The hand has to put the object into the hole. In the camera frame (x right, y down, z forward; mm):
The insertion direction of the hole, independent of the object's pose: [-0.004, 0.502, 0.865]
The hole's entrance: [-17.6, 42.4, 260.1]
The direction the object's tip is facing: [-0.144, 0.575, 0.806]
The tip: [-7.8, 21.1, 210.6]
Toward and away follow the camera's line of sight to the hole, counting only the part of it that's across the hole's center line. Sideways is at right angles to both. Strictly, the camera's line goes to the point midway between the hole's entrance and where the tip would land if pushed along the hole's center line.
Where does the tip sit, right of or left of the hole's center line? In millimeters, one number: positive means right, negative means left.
8.7
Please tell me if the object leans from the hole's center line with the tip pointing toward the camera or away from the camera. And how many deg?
toward, 4 deg
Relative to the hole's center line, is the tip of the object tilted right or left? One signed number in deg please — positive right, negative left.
-9
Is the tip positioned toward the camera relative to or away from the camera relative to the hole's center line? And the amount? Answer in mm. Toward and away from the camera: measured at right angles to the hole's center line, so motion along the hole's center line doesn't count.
toward, 7.6 mm
